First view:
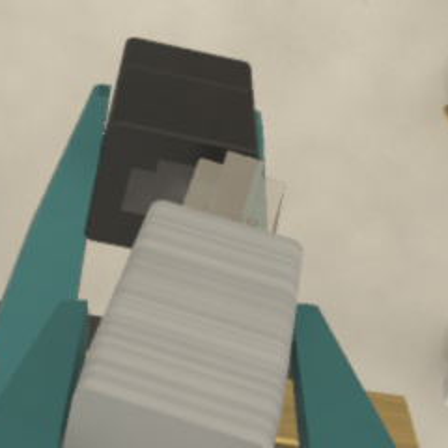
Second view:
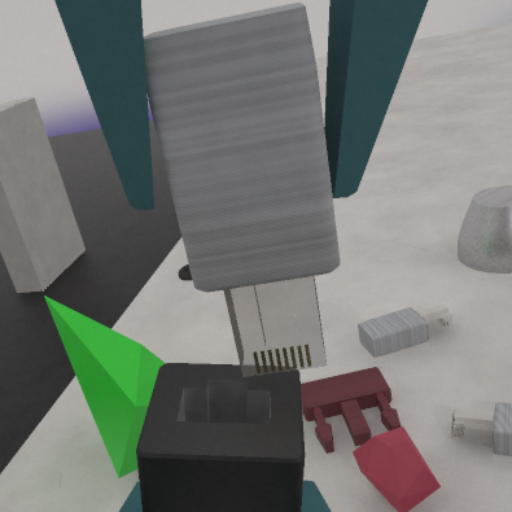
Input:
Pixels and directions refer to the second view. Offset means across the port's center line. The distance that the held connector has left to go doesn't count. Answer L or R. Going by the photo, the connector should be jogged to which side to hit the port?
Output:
L
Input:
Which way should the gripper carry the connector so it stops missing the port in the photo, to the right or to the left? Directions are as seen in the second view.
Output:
It should carry it to the left.
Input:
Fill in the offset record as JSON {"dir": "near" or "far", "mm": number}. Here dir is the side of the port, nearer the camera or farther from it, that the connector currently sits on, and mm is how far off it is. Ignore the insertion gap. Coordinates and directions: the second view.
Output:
{"dir": "far", "mm": 6}
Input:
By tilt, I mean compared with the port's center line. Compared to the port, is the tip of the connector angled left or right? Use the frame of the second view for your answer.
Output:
Right.
